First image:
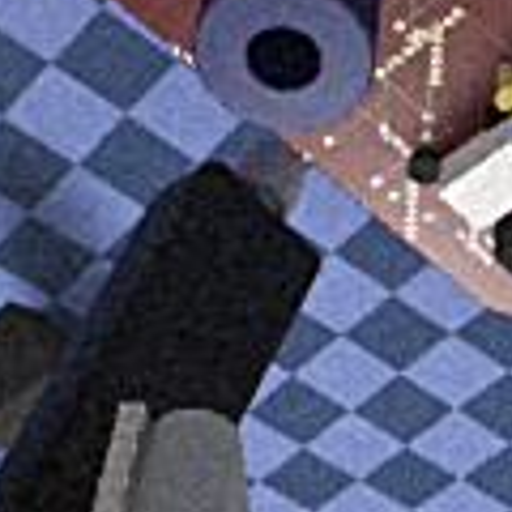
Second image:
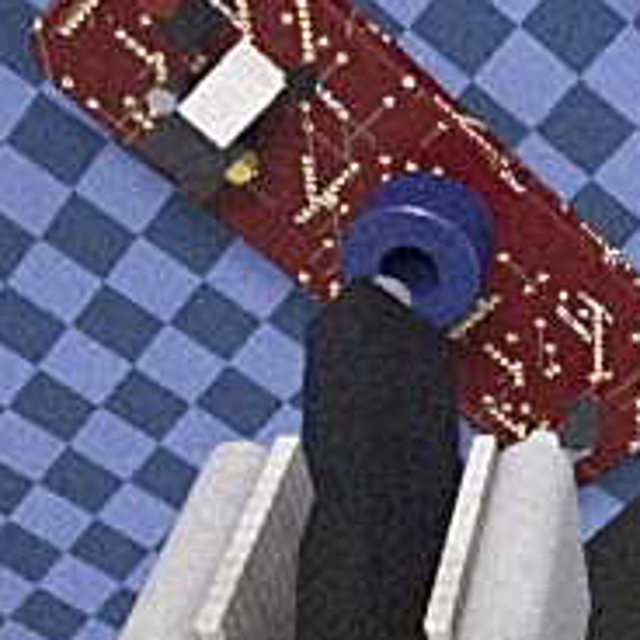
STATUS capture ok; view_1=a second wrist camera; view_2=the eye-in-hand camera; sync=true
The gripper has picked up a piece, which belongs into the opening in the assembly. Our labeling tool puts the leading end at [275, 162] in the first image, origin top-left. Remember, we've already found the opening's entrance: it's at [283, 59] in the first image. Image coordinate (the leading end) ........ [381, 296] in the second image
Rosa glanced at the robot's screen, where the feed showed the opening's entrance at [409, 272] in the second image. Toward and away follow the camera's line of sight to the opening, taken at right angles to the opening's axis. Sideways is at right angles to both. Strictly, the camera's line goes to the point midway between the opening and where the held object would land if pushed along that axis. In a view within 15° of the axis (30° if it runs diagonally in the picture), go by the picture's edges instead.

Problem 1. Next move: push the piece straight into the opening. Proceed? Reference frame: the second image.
Not yet. Swing the piece's rear end 11.7° left and 8.4° away from the camera, pivoting on its leading end. Shift the piece 1.7 mm right and 2.8 mm away from the camera. Then guide it straight in.
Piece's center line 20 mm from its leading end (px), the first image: [198, 304]
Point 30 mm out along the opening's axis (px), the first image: [252, 259]
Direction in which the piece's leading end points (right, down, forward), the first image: [0.25, -0.69, 0.68]
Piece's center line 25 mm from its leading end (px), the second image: [382, 405]
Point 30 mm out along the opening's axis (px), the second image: [347, 400]
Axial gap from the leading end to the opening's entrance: 12.3 mm
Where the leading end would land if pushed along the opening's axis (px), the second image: [405, 249]
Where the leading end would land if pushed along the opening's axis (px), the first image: [287, 86]
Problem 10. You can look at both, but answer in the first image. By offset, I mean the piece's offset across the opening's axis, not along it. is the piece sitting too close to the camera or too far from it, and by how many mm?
too far from the camera, 3.2 mm
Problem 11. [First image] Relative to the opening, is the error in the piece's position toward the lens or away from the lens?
Away from the lens
